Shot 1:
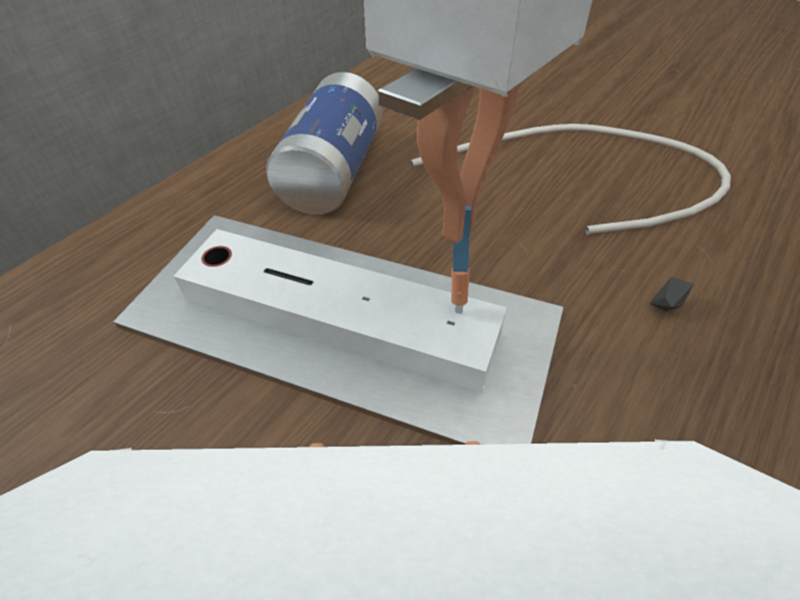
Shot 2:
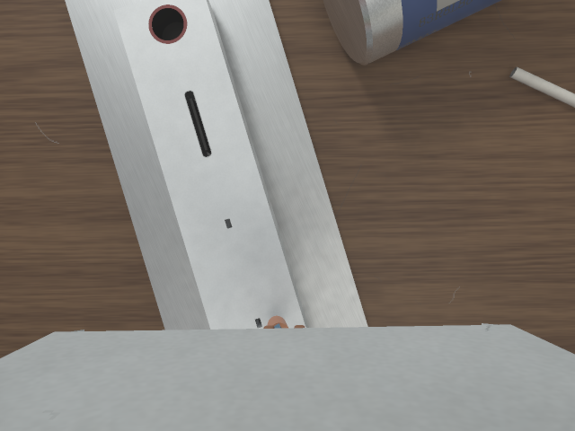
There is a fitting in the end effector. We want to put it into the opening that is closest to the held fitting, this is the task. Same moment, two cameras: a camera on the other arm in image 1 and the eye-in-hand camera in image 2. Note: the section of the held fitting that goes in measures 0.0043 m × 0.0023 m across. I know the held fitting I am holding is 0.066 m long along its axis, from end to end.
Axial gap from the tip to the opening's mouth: 0.3 mm
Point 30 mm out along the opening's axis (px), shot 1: (454, 286)
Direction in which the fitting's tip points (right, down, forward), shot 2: [-0.08, 0.11, 0.99]
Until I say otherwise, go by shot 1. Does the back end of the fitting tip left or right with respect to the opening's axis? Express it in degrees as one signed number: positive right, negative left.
-3
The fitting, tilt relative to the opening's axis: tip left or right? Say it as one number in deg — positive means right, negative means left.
3
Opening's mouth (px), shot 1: (450, 323)
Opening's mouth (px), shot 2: (258, 323)
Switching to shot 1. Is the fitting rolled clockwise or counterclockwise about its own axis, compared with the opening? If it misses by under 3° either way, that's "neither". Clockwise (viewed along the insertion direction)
Counterclockwise
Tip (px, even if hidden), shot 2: (276, 322)
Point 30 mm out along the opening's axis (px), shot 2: (250, 343)
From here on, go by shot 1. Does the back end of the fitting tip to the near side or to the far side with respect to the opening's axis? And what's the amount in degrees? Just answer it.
Far side, 9°
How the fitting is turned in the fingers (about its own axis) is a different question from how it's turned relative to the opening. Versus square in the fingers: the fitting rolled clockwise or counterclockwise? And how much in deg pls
Counterclockwise, 30°
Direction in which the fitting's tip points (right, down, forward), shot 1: [0.05, 0.77, 0.64]
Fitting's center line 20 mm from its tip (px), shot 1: (460, 284)
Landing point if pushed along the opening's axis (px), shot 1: (459, 313)
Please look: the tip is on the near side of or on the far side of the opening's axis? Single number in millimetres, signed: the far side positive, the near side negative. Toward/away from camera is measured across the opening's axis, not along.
7.5
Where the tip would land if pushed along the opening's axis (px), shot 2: (276, 322)
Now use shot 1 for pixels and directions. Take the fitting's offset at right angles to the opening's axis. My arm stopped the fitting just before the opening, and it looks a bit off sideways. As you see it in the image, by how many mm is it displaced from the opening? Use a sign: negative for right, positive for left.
-3.9 mm
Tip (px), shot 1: (459, 312)
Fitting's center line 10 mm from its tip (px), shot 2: (277, 326)
